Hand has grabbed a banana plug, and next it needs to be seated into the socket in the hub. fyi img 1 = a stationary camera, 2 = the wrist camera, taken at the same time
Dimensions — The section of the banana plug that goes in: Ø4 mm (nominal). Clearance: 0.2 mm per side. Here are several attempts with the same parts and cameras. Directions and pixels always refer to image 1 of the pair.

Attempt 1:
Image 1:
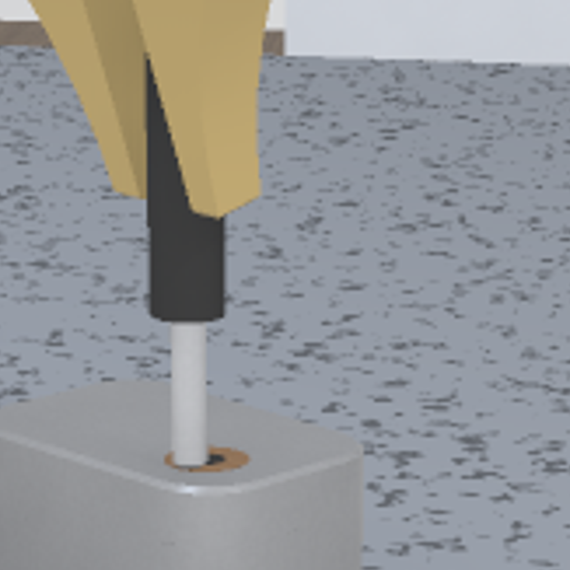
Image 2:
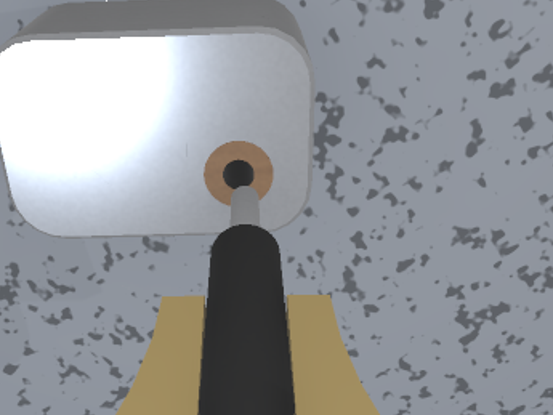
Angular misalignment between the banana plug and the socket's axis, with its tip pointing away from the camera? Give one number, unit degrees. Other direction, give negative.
0

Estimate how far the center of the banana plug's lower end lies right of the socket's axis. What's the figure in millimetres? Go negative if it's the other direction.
-1.9

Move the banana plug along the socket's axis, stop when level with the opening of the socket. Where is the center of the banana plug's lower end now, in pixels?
(190, 466)

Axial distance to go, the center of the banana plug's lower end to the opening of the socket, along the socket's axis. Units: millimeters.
0.2 mm

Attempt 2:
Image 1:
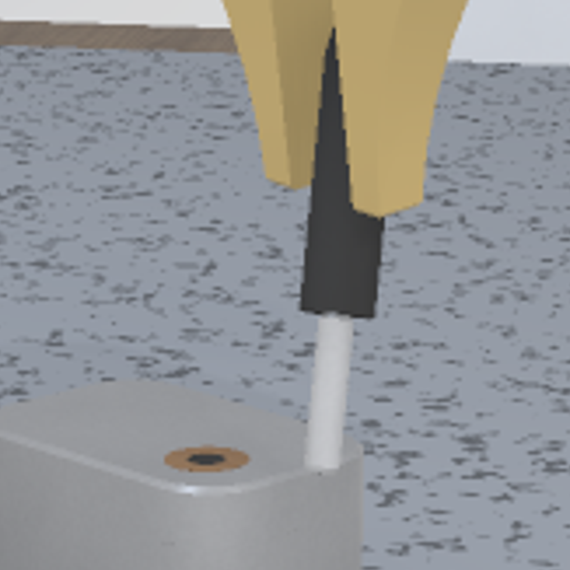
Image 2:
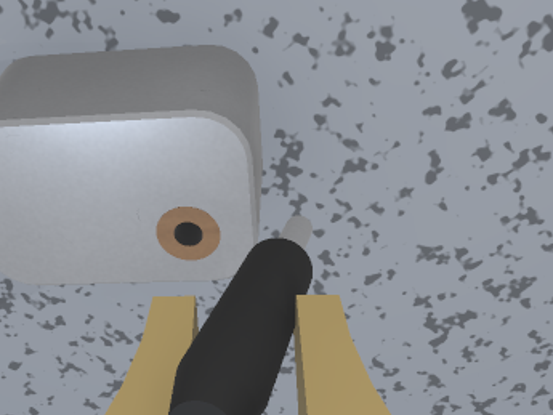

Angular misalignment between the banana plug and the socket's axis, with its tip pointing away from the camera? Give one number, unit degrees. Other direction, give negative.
-18

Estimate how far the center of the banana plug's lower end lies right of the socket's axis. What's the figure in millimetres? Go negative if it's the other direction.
13.0

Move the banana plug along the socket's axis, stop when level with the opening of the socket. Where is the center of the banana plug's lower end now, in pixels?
(321, 487)

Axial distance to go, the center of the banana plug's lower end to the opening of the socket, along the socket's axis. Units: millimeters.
1.7 mm
